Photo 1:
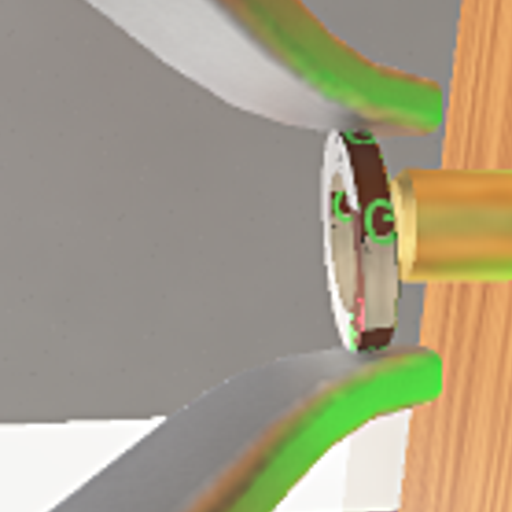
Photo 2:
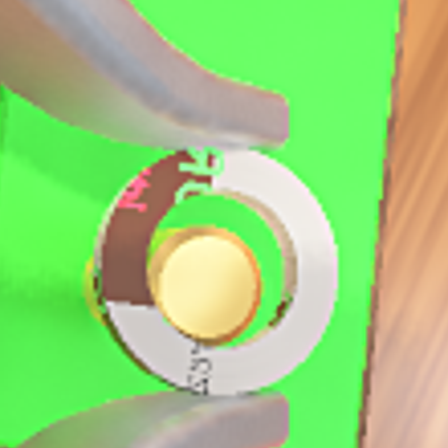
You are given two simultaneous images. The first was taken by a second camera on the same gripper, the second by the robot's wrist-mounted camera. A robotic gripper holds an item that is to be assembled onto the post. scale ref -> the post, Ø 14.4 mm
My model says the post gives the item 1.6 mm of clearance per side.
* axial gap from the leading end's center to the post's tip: 2 mm
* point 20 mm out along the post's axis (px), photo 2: [274, 289]
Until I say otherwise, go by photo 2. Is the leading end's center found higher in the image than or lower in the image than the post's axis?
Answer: higher
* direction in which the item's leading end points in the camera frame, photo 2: [-0.40, 0.08, 0.91]
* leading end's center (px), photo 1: [374, 239]
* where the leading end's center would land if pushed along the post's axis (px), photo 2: [205, 271]
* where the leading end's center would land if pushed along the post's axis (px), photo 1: [393, 239]
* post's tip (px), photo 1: [392, 225]
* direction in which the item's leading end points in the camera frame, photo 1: [0.96, -0.08, 0.27]
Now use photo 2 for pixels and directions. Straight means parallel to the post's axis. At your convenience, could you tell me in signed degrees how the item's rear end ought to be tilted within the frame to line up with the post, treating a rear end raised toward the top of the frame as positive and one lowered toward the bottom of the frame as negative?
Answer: -5°
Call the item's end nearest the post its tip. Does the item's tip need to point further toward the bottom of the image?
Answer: No
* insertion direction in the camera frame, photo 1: [0.96, 0.00, 0.27]
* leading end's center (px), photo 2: [212, 271]
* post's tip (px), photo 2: [208, 287]
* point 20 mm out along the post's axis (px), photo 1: [230, 224]
